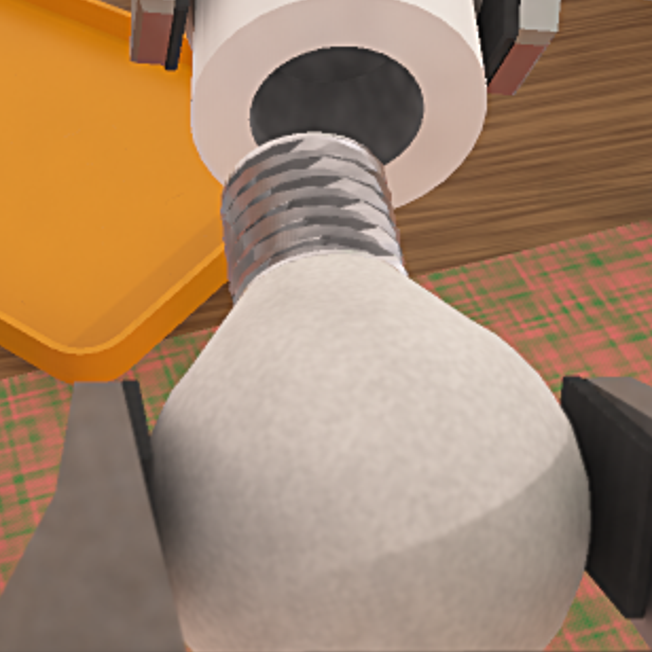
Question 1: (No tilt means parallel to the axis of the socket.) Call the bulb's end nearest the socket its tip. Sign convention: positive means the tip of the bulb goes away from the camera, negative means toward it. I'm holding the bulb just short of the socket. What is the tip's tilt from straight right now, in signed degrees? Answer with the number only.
-2
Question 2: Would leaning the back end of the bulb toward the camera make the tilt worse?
No
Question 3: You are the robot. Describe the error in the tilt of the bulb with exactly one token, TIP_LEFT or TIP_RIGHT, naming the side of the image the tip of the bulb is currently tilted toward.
TIP_LEFT
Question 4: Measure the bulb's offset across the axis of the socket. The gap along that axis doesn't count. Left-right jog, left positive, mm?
-3.8 mm
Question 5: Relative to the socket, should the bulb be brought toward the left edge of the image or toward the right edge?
It should be brought toward the right edge.
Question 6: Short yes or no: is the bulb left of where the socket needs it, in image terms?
Yes
